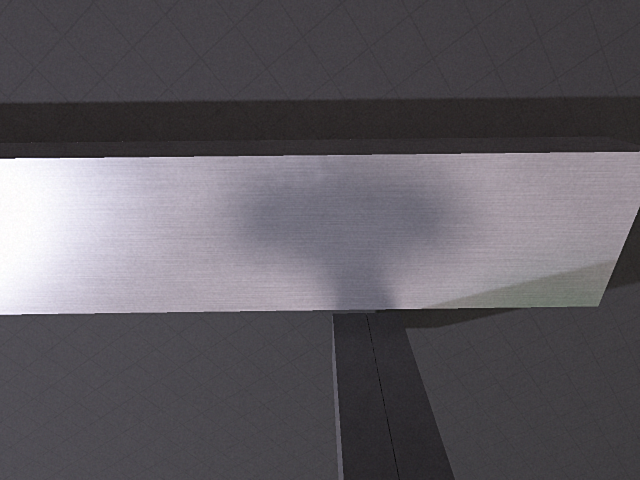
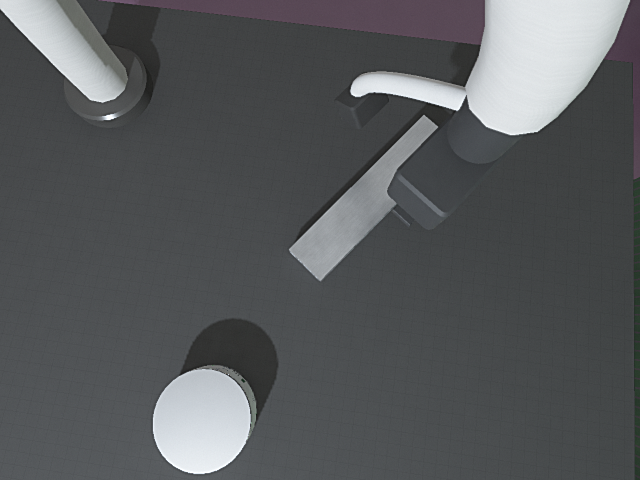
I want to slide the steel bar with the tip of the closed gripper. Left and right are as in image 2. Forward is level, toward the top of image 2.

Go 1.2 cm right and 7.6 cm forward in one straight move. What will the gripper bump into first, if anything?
The steel bar
